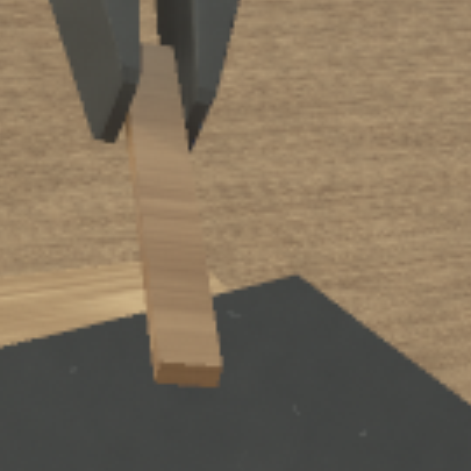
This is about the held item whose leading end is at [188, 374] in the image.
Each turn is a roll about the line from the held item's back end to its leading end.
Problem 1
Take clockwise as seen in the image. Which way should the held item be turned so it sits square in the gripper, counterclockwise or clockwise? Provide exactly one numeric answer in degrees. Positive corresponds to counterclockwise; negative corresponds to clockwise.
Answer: -9

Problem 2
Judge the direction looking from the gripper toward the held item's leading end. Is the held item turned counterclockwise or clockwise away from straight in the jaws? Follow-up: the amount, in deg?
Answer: Clockwise, 9°
